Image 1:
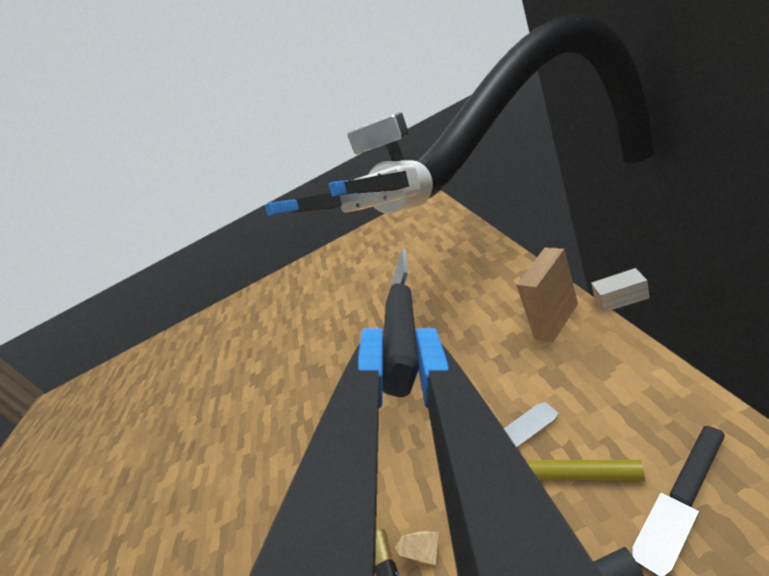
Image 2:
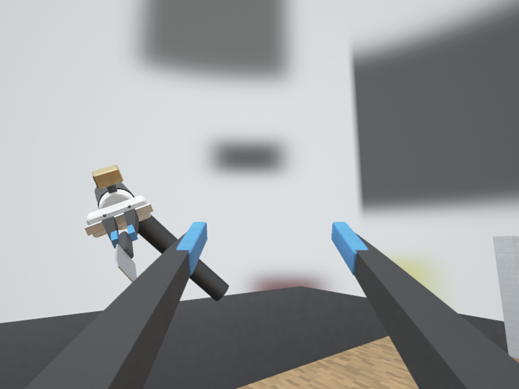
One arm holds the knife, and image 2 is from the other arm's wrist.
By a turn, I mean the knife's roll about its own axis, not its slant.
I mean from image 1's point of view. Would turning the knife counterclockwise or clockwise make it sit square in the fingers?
Counterclockwise
